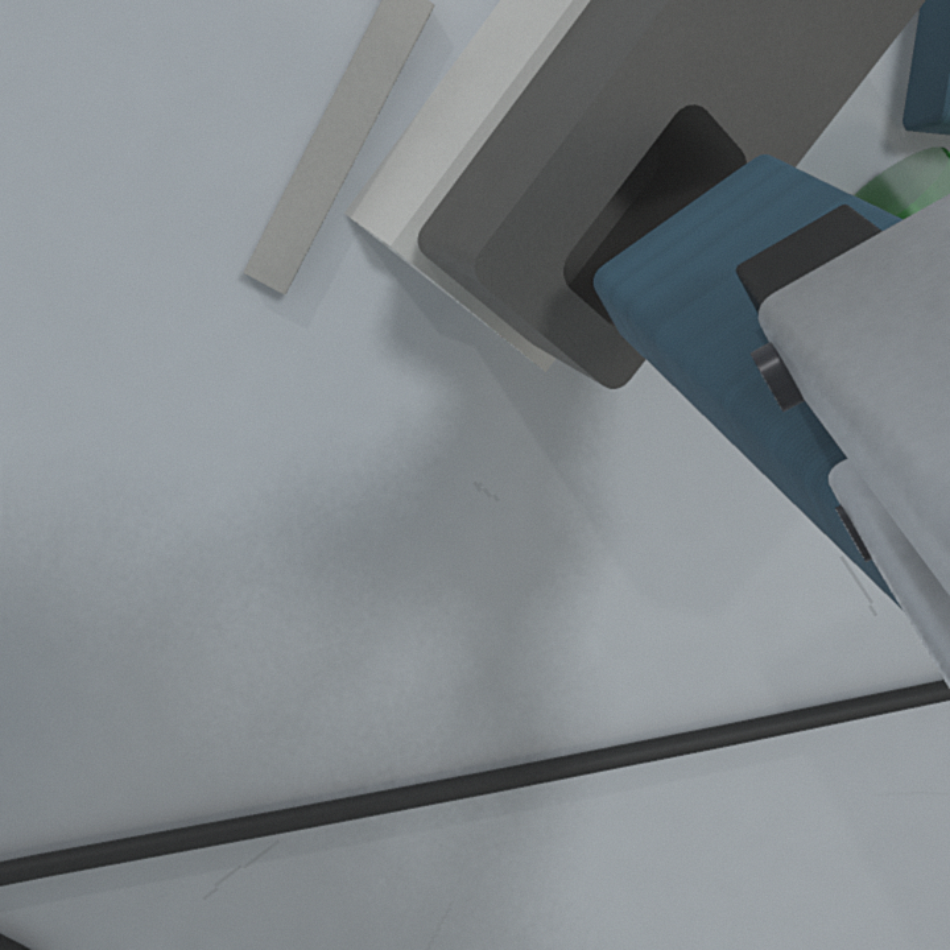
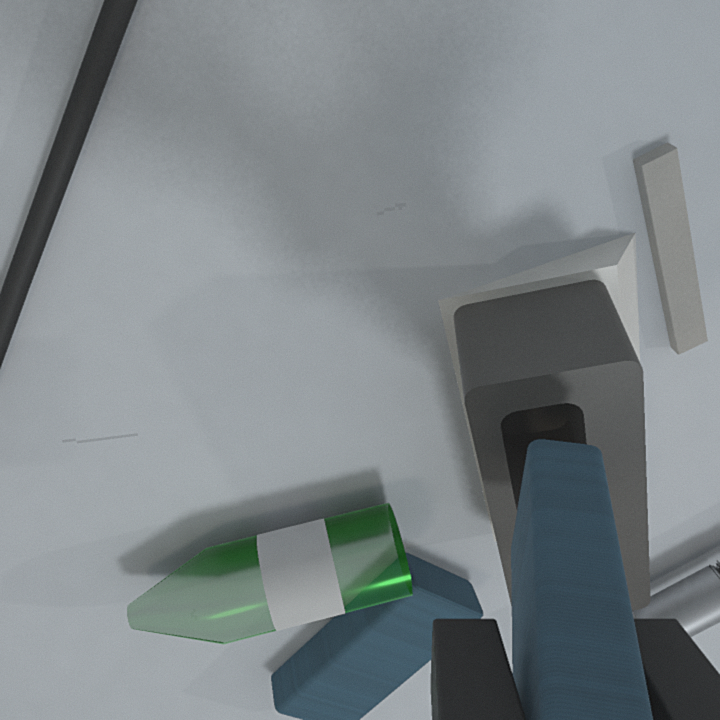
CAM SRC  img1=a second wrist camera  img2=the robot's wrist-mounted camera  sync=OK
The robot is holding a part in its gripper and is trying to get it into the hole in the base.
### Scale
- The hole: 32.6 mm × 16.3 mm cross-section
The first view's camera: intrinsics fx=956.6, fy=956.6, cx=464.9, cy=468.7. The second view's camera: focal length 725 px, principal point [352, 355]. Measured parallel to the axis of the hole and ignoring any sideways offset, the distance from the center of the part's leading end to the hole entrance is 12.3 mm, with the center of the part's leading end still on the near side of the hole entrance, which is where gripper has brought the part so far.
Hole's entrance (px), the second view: [548, 464]
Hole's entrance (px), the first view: [656, 219]
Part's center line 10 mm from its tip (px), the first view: [730, 274]
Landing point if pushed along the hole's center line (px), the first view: [649, 236]
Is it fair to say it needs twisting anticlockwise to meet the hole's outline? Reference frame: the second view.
Yes
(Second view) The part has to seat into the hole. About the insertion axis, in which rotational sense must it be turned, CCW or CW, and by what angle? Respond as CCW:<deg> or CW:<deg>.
CCW:15
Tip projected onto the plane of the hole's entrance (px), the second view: [542, 456]
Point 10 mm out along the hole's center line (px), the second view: [557, 501]
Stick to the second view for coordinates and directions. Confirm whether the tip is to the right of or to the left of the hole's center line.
Left
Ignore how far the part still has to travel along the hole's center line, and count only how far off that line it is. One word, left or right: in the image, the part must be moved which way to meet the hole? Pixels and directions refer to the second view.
right
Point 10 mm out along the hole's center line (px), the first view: [692, 227]
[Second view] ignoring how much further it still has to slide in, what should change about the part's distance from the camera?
make it farther
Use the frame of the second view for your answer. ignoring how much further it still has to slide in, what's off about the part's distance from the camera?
it's too close
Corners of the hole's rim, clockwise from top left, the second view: [497, 414], [582, 399], [593, 509], [518, 519]
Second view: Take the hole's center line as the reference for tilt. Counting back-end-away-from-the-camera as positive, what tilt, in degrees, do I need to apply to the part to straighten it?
10 degrees
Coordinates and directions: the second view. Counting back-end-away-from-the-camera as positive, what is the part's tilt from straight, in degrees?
-10 degrees
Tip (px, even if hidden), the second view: [554, 502]
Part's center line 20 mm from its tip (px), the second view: [560, 580]
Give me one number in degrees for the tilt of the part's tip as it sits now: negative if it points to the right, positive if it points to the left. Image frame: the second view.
-5°
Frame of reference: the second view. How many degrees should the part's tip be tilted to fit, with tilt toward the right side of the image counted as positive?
-5°
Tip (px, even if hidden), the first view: [693, 248]
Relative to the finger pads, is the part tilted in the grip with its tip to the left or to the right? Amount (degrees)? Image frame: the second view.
10 degrees right
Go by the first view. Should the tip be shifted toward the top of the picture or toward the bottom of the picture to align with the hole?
Up
